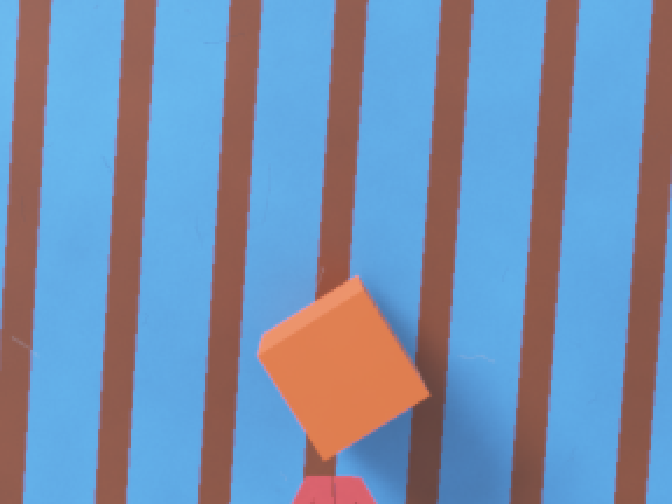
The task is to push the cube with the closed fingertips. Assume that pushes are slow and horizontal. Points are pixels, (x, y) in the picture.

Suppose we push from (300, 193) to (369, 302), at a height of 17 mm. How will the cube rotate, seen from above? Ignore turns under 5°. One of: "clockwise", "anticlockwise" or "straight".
clockwise
